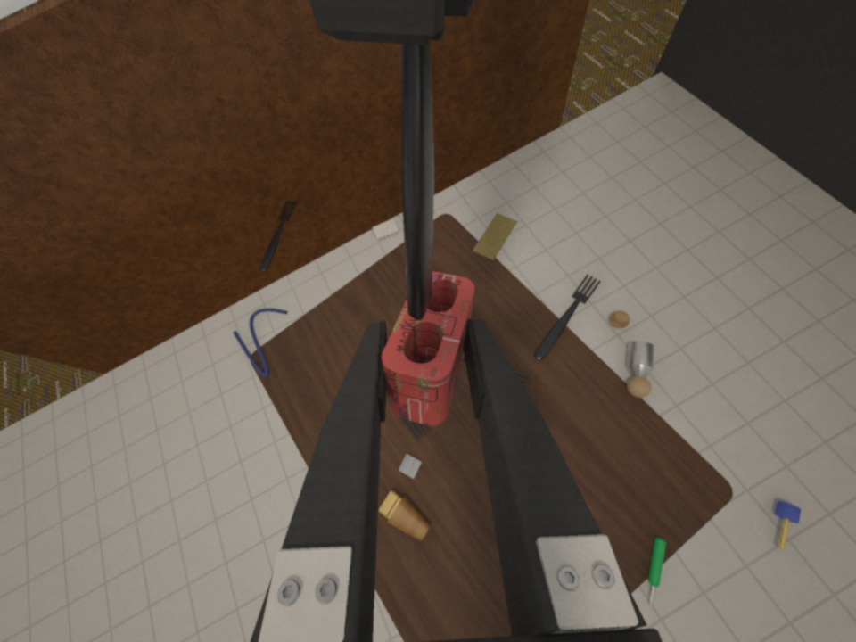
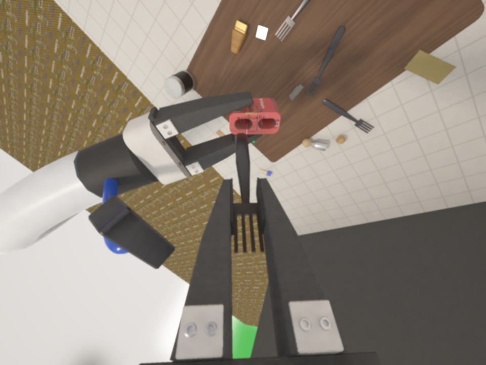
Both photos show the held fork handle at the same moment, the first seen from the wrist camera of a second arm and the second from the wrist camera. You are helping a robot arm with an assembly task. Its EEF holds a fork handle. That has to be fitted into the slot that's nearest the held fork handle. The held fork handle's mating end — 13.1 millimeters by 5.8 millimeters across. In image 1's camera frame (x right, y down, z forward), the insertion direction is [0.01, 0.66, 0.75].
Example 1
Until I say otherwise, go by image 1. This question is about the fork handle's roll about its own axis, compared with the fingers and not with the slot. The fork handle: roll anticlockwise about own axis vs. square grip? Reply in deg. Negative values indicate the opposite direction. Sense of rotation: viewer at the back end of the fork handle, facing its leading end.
0

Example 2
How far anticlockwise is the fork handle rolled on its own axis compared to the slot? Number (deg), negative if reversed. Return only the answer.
0

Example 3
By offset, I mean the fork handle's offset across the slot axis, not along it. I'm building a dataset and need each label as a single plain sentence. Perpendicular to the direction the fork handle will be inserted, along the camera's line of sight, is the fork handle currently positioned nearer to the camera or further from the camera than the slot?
It is positioned nearer to the camera.

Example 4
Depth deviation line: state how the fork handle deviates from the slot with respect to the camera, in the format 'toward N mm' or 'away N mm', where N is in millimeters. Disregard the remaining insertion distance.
toward 3.4 mm

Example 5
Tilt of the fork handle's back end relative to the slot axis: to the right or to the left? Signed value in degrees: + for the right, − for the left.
0
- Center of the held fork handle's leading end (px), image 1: [420, 312]
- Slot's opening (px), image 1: [423, 341]
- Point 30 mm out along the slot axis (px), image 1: [422, 284]
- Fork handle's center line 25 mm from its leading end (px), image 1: [419, 252]
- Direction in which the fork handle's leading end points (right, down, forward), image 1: [0.00, 0.66, 0.75]
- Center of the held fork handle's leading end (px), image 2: [241, 134]
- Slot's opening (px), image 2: [243, 124]
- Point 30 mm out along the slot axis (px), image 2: [244, 139]
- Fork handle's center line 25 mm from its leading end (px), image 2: [242, 148]
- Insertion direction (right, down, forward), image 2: [-0.04, -0.71, 0.70]
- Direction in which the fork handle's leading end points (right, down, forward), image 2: [-0.04, -0.72, 0.69]
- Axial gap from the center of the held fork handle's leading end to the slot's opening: 20.7 mm
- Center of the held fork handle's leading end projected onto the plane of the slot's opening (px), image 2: [240, 124]
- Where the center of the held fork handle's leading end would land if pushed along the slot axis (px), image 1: [421, 348]
